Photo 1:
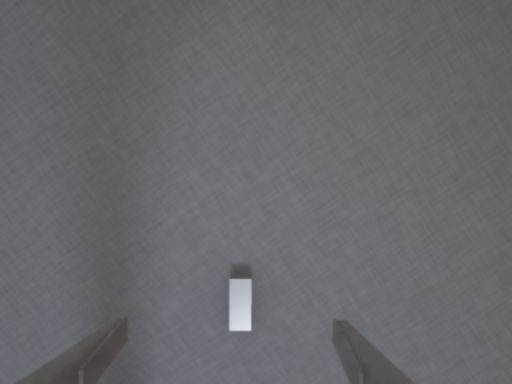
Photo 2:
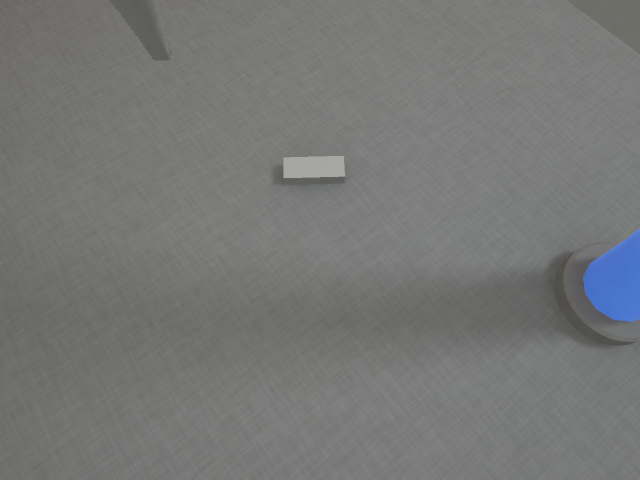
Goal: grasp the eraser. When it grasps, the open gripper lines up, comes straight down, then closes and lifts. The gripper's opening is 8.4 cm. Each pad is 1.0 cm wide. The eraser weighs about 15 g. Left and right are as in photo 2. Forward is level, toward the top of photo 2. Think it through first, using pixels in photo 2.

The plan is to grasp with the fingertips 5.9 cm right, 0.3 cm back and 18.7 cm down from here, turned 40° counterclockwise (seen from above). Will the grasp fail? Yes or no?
Open fingertips: (260, 143) and (314, 197)
Their height above the table: 0.8 cm
Way in: clear.
The fingers overlap it by 0.5 cm from their tips.
They meet a corner or a slope.
That's too steep for friction to hold.
Answer: Yes
